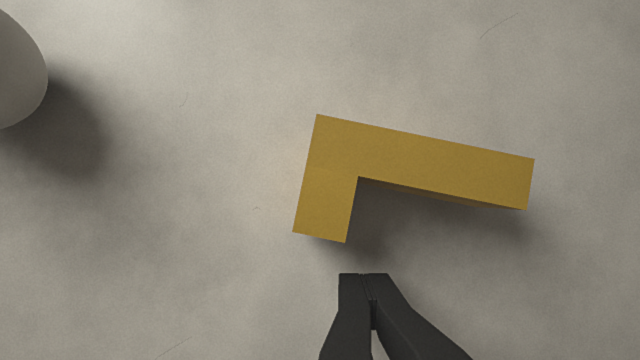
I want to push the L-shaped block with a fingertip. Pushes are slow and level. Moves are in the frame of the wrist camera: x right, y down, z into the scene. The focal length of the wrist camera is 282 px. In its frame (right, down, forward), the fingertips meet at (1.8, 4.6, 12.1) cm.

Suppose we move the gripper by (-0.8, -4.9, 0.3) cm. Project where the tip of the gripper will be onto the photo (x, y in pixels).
(343, 172)

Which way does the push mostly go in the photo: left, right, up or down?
up

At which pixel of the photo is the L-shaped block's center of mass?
(388, 174)

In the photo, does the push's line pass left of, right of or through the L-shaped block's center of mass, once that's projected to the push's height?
Left of it

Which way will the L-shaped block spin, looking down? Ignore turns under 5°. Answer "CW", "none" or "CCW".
CW

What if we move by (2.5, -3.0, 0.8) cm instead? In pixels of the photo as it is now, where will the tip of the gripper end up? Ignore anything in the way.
(414, 215)

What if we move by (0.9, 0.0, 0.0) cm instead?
(384, 287)

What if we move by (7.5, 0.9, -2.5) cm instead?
(595, 343)
